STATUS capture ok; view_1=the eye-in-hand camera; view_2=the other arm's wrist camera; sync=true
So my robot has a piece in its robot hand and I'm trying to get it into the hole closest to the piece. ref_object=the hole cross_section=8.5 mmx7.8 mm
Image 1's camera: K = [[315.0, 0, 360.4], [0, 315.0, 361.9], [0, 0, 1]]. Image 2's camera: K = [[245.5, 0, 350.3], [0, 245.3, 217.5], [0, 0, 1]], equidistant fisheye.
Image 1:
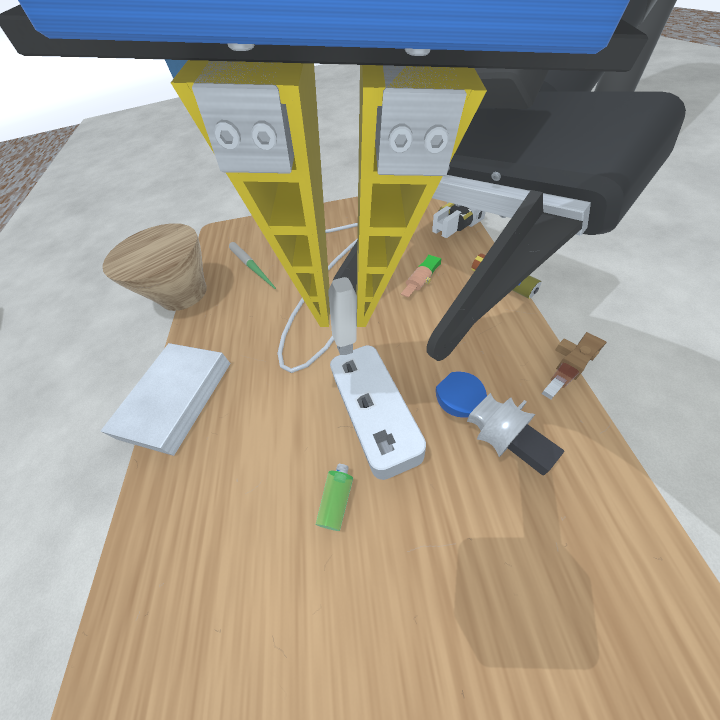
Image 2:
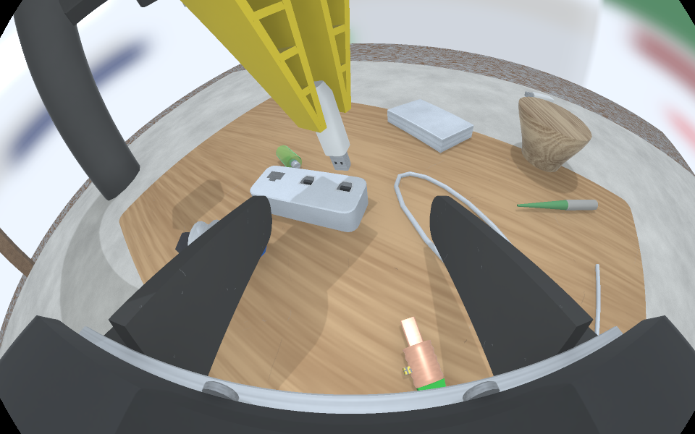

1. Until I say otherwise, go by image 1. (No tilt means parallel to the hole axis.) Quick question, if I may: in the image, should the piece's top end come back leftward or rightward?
It should come back 7° leftward.
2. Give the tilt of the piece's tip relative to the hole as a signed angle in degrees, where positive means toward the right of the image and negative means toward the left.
-7°
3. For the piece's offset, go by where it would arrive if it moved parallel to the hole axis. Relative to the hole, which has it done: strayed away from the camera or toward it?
away
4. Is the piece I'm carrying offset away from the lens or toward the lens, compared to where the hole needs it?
It's offset away from the lens.
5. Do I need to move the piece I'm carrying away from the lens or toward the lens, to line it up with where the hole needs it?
I need to move it toward the lens.
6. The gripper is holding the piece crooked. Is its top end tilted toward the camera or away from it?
toward
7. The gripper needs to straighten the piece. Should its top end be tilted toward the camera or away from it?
away
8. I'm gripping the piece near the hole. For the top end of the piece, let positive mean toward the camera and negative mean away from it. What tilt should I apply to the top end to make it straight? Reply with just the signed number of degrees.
-6
